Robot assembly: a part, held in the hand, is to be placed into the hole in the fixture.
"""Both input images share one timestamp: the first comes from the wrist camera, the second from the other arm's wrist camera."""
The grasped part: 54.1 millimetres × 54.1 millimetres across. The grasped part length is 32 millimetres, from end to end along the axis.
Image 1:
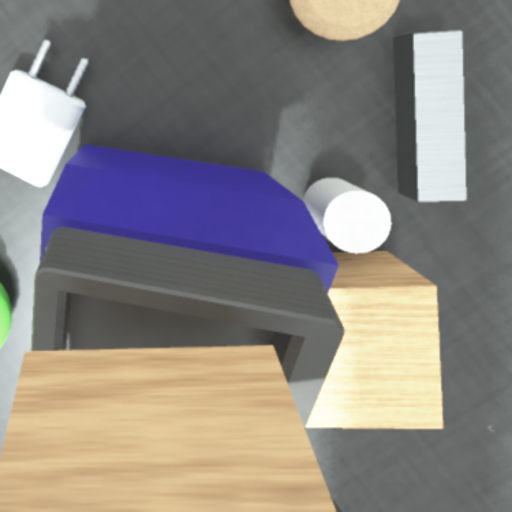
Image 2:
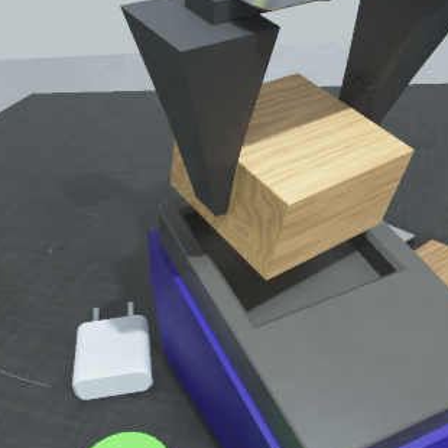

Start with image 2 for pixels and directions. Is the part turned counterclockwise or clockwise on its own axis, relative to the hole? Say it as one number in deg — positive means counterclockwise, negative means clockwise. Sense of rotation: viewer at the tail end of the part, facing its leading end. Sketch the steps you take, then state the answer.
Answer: Across its leading end, its midline runs from [227, 163] to [326, 250]
Matched to the hole, that would run from [238, 160] to [315, 255]
So it's rolled about 10° counterclockwise
Answer: 10

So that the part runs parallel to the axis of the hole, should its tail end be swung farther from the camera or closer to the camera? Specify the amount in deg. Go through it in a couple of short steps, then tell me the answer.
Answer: Leading end at [273, 204]
30 mm back along its center line: [292, 134]
If it were straight, that would be at [284, 136]
The difference has a component of 3.3 px farther from the camera
At about 1.86 px/mm, that's 3.3 / 1.86 = 1.8 mm
Its tail end leans asin(1.8 / 30) = 3° that way, so its leading end points closer to the camera
Answer: 3 deg closer

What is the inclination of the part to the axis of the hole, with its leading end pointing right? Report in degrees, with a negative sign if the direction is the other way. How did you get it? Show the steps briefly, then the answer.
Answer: Leading end at [273, 204]
30 mm back along its center line: [292, 134]
If it were straight, that would be at [284, 136]
The difference has a component of 7.8 px right
At about 3.14 px/mm, that's 7.8 / 3.14 = 2.5 mm
Its tail end leans asin(2.5 / 30) = 5° that way, so its leading end points left
Answer: -5

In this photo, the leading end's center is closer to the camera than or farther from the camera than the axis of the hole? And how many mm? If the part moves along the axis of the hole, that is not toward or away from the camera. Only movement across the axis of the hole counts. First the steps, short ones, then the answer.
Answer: Image 2: leading end at [273, 204], hole at [285, 238]
Image 1: leading end at [151, 427], hole at [160, 396]
Let g be the gap along the axis, d the offset away from image 2's camera, and s the offset to the right in image 2
s ≈ -6.4 mm
In image 2 it looks 11.3 mm out along the axis: 0.7 g + 0.72 d + 0.02 s = 11.3
In image 1 it looks 6.5 mm out along the axis: 0.82 g - 0.4 d + 0.41 s = 6.5
Solving: g = 12.8 mm, d = 3.4 mm
Answer: 3.4 mm farther

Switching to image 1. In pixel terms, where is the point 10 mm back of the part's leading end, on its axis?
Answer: [154, 477]

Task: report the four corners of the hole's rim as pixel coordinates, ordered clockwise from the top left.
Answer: [65, 297], [294, 341], [243, 482], [52, 439]

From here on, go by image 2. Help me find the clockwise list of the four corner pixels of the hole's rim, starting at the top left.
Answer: [183, 211], [309, 171], [398, 267], [256, 322]

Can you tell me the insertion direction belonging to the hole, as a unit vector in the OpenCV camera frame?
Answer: [0.02, 0.67, 0.74]

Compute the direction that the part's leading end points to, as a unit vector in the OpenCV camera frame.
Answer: [-0.08, 0.70, 0.71]

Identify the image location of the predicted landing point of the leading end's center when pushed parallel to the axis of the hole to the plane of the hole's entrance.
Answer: [269, 228]

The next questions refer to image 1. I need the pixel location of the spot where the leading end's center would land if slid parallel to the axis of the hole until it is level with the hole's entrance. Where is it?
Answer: [152, 377]

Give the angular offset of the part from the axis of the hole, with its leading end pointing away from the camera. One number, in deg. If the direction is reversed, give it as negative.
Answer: -1
